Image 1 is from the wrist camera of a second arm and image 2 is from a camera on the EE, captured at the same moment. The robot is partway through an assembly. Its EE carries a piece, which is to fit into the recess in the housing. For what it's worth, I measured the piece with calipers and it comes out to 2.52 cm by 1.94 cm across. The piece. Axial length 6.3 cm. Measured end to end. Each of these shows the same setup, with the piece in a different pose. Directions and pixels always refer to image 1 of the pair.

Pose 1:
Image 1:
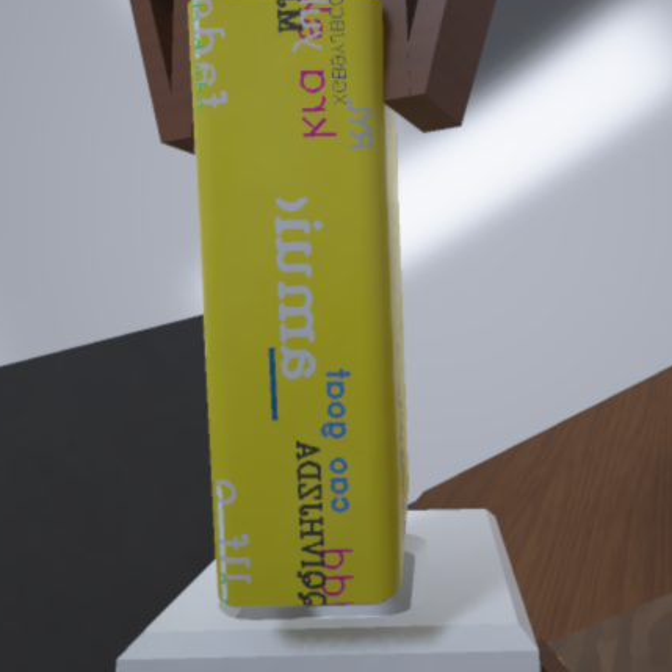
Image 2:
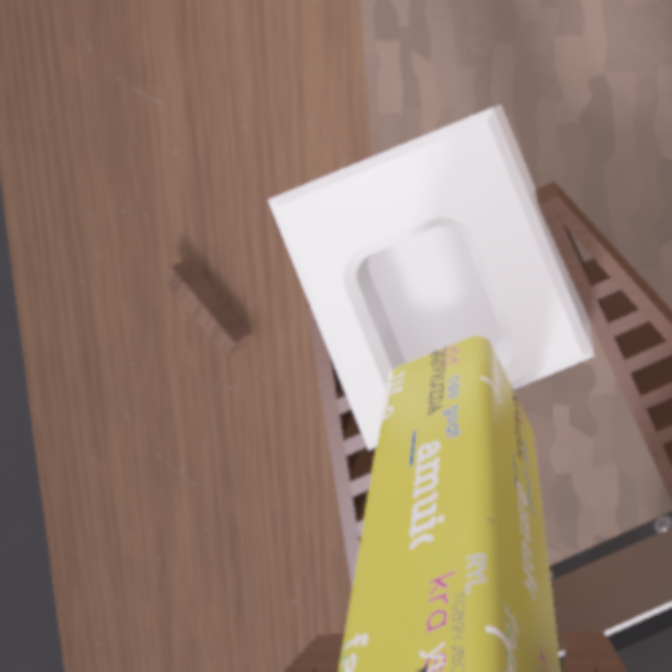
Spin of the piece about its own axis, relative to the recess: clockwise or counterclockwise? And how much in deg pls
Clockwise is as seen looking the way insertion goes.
0°
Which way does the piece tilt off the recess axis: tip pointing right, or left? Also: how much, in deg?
3° right
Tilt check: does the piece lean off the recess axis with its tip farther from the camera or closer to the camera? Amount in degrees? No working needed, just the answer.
15° farther
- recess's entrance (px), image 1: (335, 568)
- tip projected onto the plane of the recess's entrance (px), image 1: (325, 618)
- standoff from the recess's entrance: 8.7 mm

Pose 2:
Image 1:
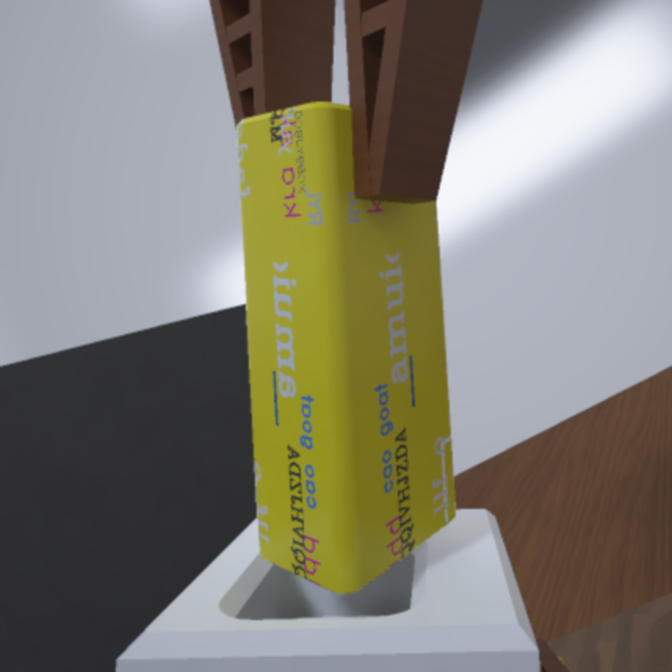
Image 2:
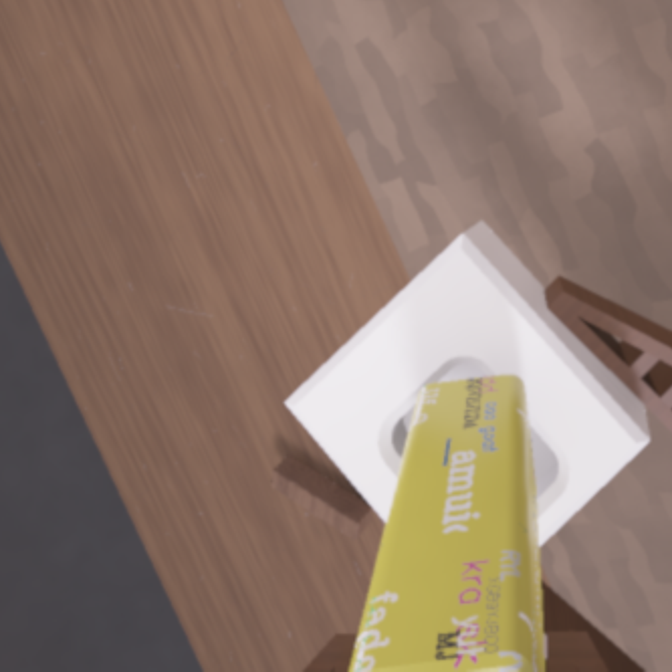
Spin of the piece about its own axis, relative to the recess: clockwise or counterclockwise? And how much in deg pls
38° clockwise
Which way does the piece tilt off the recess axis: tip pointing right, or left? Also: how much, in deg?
3° right
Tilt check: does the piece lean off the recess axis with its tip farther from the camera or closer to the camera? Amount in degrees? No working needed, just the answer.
11° farther
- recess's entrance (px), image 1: (335, 568)
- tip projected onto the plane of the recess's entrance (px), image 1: (362, 563)
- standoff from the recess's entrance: 3.6 mm

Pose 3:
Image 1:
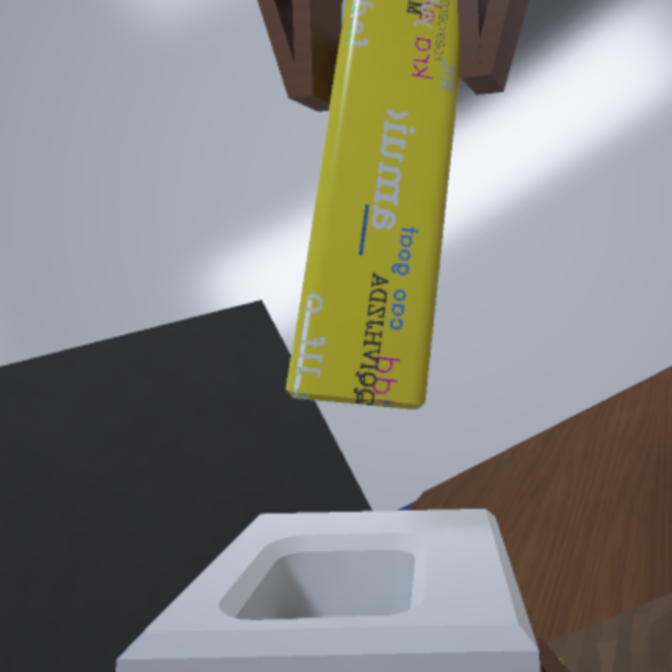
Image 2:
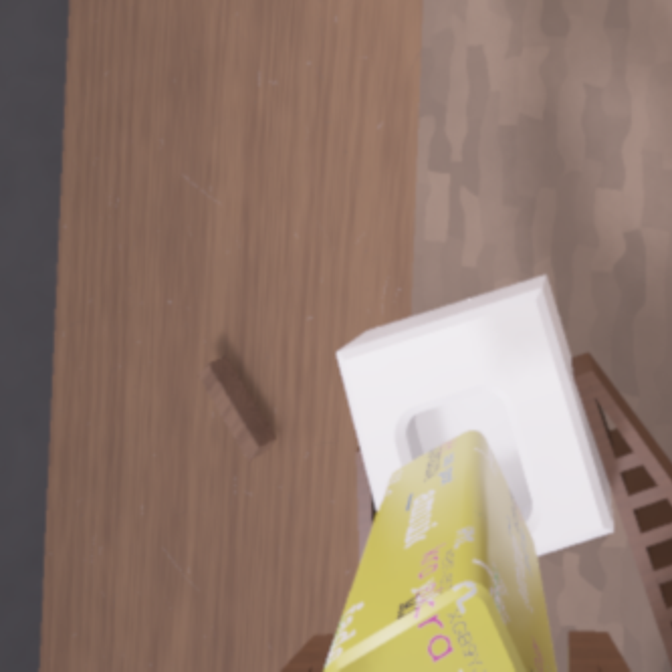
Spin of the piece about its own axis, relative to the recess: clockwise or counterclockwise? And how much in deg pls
10° counterclockwise
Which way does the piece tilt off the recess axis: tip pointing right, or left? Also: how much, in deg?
8° left
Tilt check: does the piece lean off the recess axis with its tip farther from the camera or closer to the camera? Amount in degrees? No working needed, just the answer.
1° farther
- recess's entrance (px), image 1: (335, 568)
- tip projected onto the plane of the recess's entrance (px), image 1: (353, 567)
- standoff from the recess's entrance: 24.0 mm
